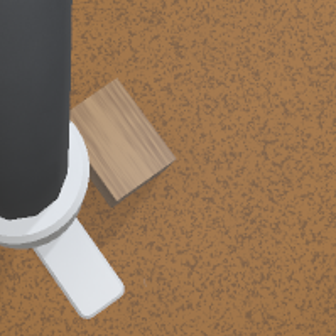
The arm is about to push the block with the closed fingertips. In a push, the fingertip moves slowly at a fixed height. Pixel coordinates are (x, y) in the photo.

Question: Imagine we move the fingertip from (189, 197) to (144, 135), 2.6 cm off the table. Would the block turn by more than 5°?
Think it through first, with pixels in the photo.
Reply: In the photo, it goes mostly up.
The center of mass is at (113, 145).
The push's line passes right of the center of mass.
Pushing up, right of the center of mass, turns it counterclockwise.
Answer: Yes
